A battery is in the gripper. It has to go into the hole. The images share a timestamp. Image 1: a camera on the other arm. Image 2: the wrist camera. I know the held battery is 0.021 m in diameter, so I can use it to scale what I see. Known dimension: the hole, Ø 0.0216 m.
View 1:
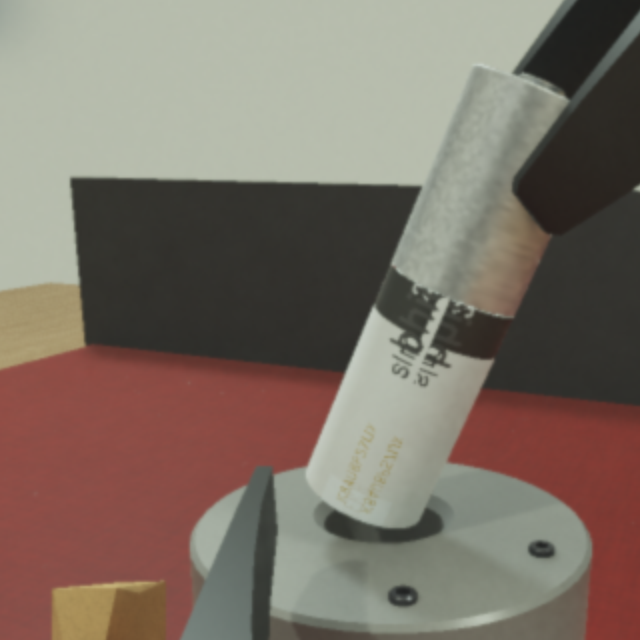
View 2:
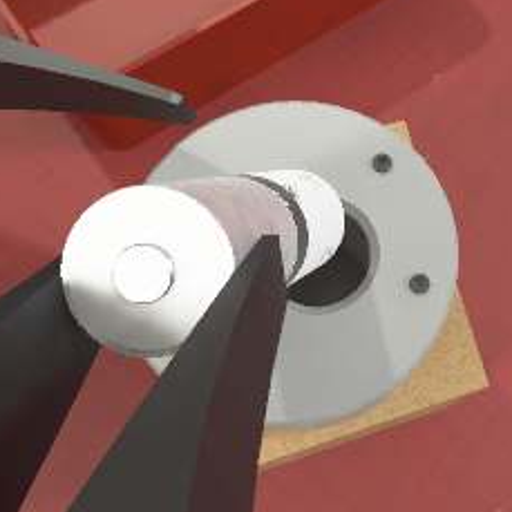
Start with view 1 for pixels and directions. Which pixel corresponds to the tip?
(363, 494)

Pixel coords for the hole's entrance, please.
(384, 512)

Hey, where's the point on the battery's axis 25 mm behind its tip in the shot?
(420, 364)

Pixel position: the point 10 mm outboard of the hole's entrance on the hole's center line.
(384, 460)

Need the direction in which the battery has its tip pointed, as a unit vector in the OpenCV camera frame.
[-0.38, 0.87, 0.30]

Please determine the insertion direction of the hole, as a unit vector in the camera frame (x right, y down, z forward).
[-0.01, 0.96, 0.27]

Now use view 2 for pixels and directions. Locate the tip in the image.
(292, 221)

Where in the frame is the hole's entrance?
(318, 253)

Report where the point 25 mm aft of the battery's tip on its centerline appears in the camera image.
(256, 234)

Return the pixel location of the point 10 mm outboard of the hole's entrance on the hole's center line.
(316, 242)

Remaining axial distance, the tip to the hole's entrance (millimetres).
6.1 mm

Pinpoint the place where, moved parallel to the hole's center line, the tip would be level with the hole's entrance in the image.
(294, 228)

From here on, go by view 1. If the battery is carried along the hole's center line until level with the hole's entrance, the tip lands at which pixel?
(363, 527)

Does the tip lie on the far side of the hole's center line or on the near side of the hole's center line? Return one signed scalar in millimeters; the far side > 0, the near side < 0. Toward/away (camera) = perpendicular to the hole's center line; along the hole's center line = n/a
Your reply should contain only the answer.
-6.2

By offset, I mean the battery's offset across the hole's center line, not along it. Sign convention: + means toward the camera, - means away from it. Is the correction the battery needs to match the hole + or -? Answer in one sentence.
The correction is -.

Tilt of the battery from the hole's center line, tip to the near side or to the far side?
Far side

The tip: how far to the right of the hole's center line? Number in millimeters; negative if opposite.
-3.6

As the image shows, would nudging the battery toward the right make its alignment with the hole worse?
No

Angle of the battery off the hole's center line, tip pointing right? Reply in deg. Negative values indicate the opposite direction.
-21.6

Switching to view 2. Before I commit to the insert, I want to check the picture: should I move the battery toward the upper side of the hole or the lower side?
Move it toward the lower side in the picture.

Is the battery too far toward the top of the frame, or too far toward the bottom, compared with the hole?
Too far toward the top

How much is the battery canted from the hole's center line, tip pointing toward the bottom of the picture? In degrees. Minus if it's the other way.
-19.9
